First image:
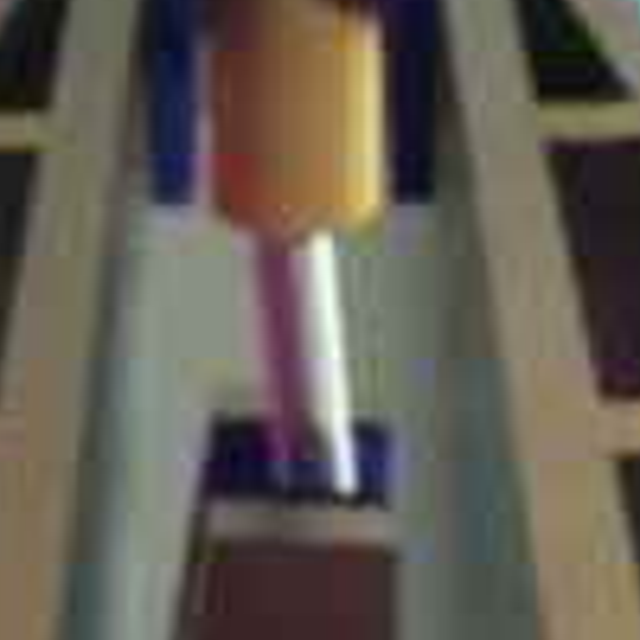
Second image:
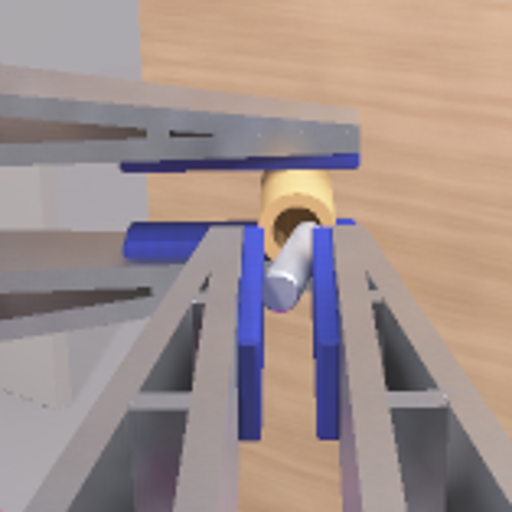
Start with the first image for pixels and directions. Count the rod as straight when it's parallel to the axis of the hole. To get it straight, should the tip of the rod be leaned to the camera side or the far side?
Lean it 8° to the camera side.

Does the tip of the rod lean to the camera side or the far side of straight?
It leans to the far side, by 8°.

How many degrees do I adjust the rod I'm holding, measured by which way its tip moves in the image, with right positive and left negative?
5°

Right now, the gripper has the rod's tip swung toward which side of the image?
Left

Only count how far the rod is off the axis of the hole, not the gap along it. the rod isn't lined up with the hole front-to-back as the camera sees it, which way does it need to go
forward, toward the camera

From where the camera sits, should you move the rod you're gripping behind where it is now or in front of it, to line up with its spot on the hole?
In front

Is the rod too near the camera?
No
